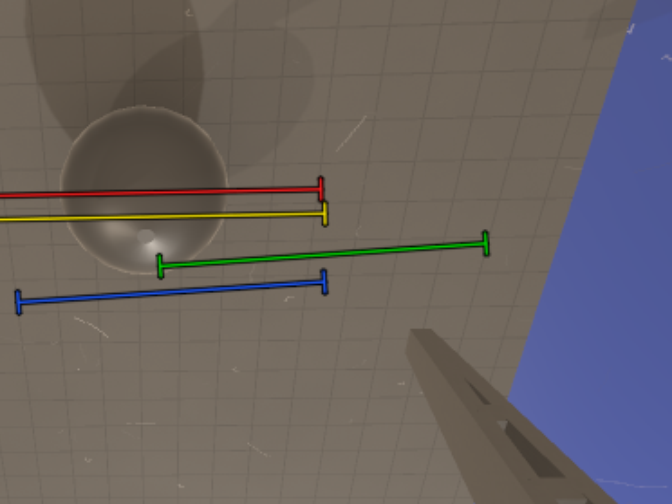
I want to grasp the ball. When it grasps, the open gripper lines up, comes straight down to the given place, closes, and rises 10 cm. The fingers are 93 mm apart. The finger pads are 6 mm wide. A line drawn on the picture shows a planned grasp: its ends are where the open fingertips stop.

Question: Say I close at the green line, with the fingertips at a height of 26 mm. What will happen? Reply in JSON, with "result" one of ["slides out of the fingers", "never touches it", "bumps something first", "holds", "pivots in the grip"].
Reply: {"result": "bumps something first"}
